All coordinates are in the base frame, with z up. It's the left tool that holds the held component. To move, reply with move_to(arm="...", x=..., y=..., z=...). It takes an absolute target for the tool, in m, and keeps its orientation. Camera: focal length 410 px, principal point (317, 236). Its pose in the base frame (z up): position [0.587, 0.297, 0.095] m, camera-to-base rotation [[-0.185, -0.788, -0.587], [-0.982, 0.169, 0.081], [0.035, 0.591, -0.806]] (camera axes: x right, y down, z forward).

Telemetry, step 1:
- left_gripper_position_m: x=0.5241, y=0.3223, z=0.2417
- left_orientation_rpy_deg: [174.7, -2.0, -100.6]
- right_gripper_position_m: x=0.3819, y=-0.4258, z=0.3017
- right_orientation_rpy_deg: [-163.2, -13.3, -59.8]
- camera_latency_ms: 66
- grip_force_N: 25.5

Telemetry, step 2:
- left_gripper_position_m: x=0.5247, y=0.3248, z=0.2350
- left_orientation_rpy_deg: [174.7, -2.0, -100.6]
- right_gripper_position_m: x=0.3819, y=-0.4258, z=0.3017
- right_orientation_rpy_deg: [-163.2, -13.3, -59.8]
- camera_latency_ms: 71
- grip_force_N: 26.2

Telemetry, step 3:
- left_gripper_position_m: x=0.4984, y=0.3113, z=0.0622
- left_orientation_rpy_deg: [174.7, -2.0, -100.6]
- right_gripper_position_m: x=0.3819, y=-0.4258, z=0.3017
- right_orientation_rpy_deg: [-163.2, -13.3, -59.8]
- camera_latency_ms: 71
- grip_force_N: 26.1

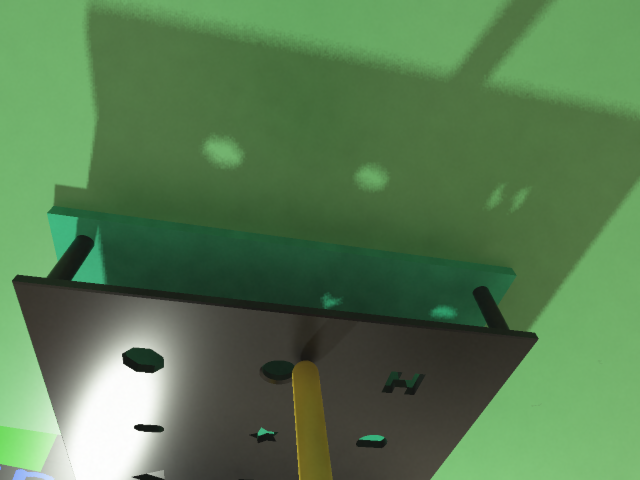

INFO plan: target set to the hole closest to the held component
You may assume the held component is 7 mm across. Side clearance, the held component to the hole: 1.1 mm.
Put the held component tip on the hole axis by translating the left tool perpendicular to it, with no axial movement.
move_to(arm="left", x=0.4958, y=0.3189, z=0.0622)
